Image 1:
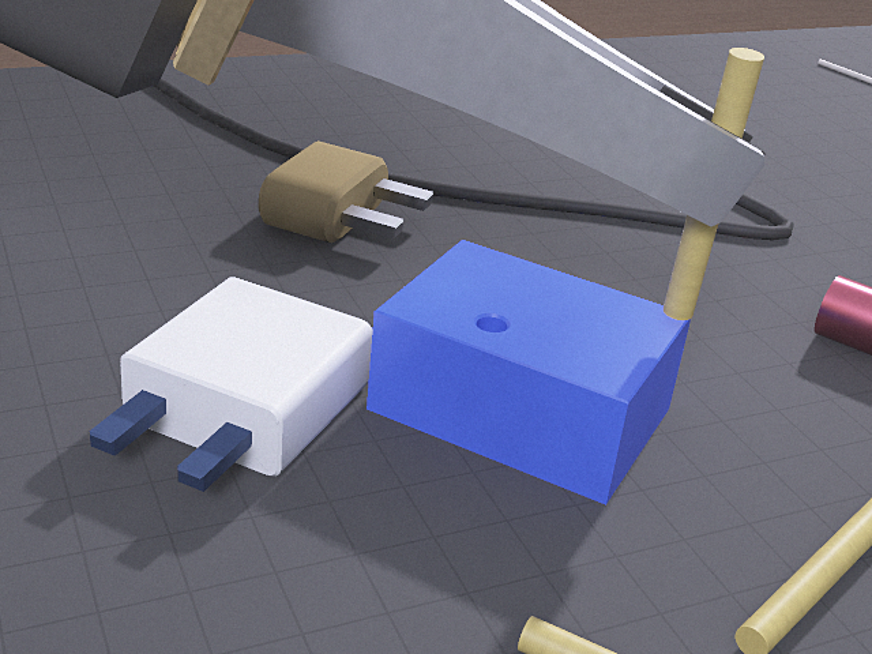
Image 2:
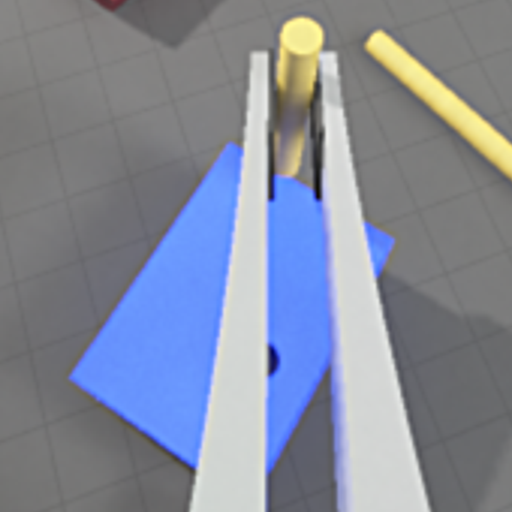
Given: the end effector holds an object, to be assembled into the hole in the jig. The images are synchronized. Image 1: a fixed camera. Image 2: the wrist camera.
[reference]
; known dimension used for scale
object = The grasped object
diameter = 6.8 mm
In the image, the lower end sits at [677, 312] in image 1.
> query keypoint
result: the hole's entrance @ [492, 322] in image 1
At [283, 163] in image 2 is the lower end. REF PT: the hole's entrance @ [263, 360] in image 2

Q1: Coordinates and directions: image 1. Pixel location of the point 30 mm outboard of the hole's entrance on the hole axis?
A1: [508, 202]
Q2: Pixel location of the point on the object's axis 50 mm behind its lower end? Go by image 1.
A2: [733, 103]
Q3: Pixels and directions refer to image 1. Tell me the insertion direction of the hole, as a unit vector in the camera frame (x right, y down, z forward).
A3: [-0.09, 0.85, 0.52]
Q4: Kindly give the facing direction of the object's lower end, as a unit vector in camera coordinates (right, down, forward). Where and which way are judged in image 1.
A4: [-0.11, 0.83, 0.55]
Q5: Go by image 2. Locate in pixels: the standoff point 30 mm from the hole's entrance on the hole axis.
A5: [262, 334]
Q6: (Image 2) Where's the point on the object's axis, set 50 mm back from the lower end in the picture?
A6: [298, 63]
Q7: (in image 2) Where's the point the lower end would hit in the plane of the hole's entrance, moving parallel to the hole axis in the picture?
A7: [283, 175]
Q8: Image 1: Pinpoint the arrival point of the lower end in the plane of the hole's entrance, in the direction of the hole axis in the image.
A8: [671, 341]
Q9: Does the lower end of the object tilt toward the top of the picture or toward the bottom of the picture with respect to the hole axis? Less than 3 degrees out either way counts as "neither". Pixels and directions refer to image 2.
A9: neither
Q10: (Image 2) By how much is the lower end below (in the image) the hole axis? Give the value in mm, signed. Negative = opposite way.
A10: -40.5
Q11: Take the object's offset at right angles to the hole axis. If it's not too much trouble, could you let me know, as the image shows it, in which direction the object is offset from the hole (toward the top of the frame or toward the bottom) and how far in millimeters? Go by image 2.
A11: Toward the top of the frame, 40.5 mm
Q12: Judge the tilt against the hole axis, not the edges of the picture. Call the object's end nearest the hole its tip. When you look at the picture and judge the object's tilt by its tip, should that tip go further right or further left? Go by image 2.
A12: The tip should go further right.
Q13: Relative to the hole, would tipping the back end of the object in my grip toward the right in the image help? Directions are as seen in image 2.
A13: No
